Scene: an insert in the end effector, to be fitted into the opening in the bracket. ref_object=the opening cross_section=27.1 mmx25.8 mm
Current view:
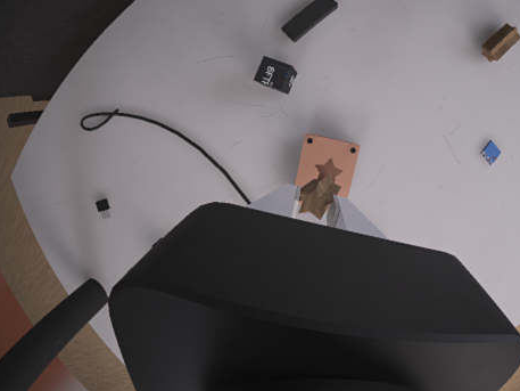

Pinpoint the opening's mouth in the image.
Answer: [327, 172]
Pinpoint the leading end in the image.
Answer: [326, 187]
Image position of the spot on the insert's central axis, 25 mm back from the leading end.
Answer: [321, 193]
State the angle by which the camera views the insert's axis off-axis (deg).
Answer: 13
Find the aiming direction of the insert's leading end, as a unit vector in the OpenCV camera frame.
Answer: [0.19, -0.25, 0.95]
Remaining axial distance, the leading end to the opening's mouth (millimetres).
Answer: Hard to tell when looking along the axis: probably 38 to 64 mm. A side view would help.
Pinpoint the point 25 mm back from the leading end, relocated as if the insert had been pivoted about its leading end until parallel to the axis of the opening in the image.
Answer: [326, 195]
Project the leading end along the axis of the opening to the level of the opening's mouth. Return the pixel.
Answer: [327, 176]
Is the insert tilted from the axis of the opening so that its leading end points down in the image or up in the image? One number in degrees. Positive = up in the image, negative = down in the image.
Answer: -4
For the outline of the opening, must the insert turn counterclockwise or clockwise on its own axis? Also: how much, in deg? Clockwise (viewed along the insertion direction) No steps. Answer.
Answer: 2 degrees counterclockwise
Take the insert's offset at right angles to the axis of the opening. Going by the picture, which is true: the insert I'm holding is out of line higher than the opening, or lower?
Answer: lower
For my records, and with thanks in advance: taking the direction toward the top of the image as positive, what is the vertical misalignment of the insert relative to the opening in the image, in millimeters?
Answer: -3.4 mm
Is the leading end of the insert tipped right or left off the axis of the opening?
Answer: right
